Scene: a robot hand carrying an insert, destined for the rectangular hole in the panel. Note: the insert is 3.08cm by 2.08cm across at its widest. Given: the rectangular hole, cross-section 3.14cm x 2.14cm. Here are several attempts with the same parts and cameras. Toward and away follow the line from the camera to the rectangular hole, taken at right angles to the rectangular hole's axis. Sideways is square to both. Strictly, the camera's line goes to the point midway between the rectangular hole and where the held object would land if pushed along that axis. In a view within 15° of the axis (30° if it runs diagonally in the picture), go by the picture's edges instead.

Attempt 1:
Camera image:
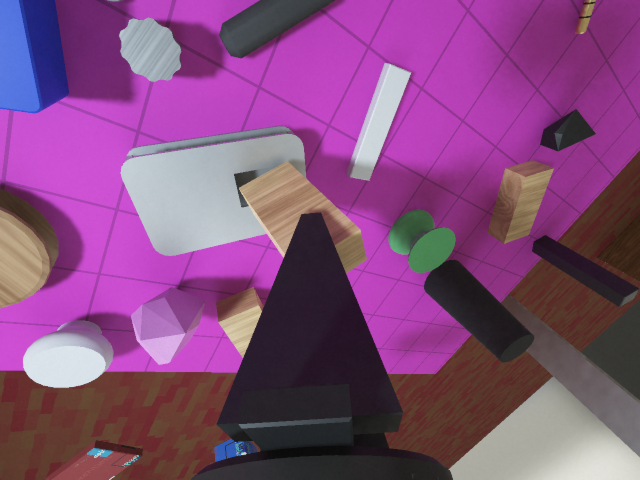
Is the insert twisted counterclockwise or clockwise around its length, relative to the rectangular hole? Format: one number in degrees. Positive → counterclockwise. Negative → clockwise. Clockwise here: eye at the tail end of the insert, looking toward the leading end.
16

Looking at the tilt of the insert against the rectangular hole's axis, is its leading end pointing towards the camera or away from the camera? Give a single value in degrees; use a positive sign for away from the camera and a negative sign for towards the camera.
-8
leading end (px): [270, 188]
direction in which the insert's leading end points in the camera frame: [-0.49, -0.57, 0.66]

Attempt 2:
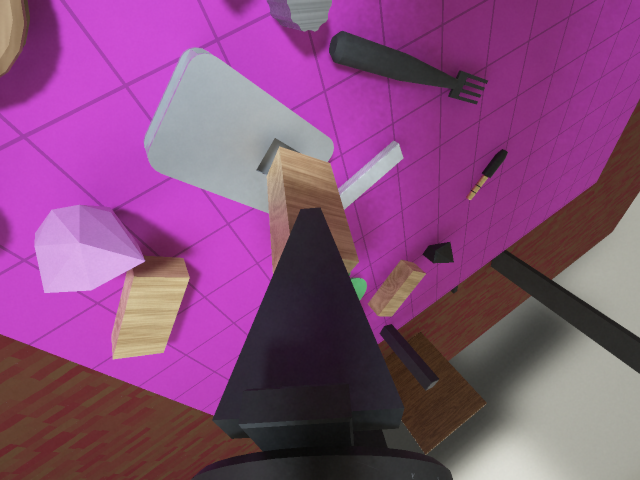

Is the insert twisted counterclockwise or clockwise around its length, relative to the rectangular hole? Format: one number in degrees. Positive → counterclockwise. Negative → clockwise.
16

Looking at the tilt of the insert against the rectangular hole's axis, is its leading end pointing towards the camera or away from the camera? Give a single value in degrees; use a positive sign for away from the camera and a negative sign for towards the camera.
6
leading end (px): [298, 169]
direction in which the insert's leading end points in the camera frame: [-0.15, -0.75, 0.64]

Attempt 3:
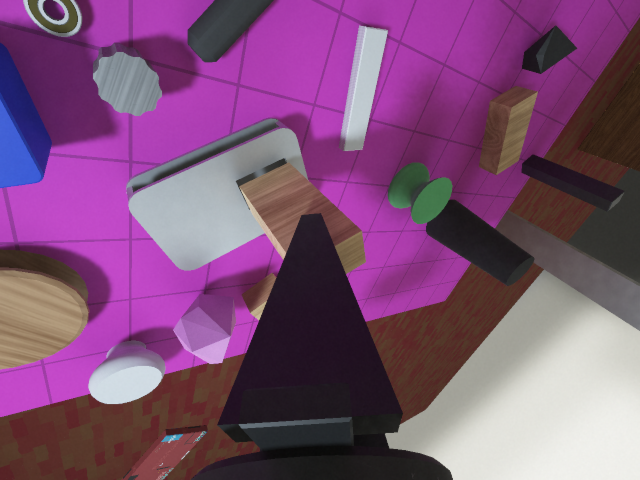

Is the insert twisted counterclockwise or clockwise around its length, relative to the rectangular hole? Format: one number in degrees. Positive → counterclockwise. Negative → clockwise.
0

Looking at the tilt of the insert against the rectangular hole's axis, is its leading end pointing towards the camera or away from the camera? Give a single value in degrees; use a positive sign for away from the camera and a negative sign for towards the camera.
0
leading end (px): [270, 189]
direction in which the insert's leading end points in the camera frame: [-0.49, -0.57, 0.66]

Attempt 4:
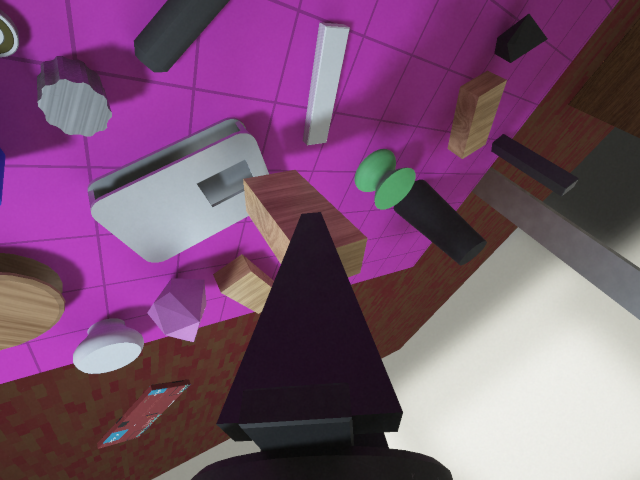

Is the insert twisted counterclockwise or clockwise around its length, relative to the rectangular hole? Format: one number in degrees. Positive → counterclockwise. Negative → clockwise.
-20

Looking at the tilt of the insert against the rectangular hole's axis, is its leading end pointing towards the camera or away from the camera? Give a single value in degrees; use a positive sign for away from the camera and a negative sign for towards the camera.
9
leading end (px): [270, 190]
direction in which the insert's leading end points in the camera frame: [-0.49, -0.57, 0.66]

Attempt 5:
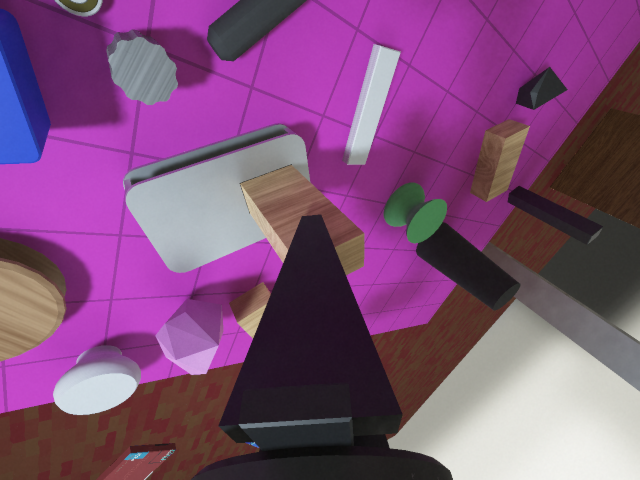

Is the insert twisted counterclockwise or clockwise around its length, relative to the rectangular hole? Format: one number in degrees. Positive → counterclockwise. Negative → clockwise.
0

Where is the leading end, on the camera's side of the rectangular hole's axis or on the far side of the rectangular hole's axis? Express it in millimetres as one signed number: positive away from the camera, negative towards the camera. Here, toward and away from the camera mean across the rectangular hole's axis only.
0.0

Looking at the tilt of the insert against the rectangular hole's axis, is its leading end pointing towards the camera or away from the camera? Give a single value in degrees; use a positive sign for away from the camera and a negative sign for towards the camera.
0
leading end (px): [270, 189]
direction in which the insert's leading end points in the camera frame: [-0.49, -0.57, 0.66]

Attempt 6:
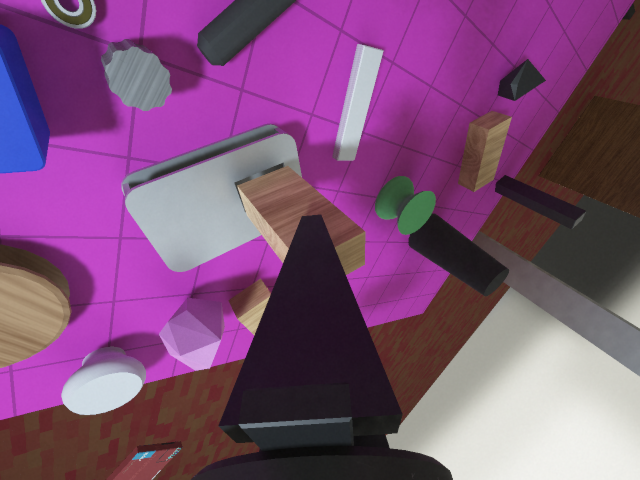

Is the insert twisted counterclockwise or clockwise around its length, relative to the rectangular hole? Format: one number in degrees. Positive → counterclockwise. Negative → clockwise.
-1

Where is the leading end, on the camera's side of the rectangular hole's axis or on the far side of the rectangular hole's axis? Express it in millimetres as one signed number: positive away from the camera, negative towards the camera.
-2.6

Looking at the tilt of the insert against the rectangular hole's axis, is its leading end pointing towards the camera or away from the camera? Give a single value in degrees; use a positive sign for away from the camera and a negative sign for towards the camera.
0
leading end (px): [267, 191]
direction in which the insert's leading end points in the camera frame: [-0.53, -0.55, 0.65]

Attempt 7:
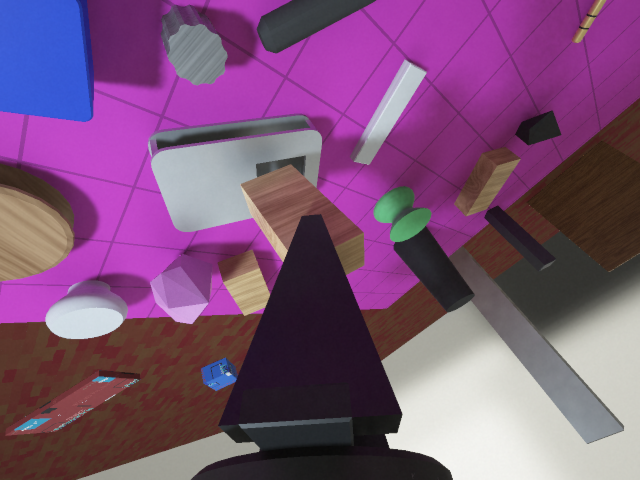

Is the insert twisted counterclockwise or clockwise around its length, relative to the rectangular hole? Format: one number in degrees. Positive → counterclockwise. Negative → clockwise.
9

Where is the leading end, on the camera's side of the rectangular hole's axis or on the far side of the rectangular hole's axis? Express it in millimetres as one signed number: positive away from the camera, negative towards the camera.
-6.8

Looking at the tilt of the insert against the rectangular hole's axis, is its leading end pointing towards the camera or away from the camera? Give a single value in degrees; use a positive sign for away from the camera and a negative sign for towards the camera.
9
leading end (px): [270, 189]
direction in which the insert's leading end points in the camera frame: [-0.49, -0.57, 0.66]
